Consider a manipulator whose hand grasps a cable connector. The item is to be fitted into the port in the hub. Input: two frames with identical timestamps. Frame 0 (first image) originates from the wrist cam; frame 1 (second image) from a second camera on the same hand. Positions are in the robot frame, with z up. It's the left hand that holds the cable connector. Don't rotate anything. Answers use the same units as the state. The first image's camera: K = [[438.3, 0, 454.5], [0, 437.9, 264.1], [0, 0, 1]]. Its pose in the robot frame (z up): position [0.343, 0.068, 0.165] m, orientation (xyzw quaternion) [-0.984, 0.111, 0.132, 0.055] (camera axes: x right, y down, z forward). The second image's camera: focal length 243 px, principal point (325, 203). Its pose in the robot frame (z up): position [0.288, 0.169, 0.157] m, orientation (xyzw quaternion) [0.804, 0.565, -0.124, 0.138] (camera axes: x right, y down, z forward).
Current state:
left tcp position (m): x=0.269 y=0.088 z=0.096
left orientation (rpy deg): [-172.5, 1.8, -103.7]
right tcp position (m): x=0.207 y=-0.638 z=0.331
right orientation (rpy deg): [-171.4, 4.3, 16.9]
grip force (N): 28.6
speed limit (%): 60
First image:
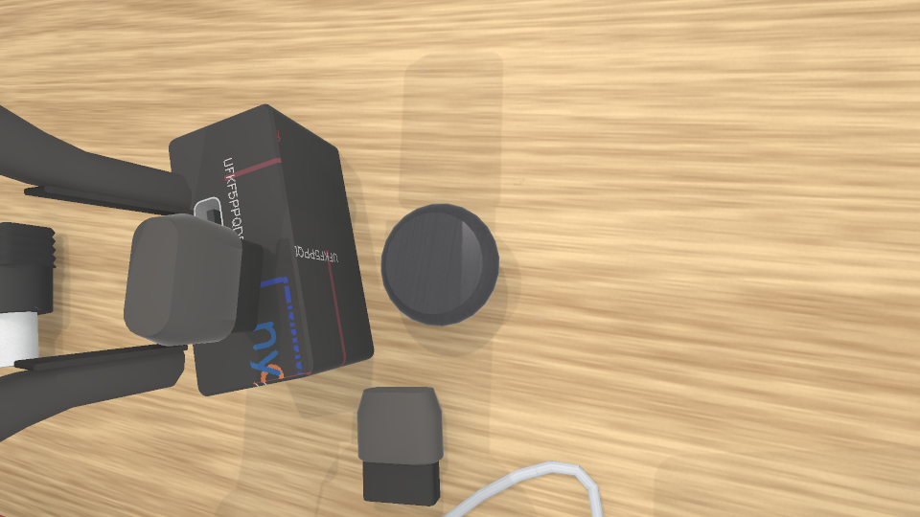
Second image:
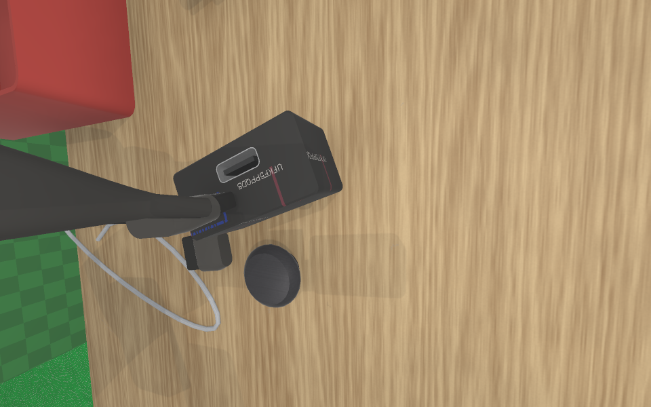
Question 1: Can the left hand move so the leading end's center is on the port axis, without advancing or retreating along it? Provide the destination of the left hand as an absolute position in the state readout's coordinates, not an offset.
x=0.258 y=0.103 z=0.096
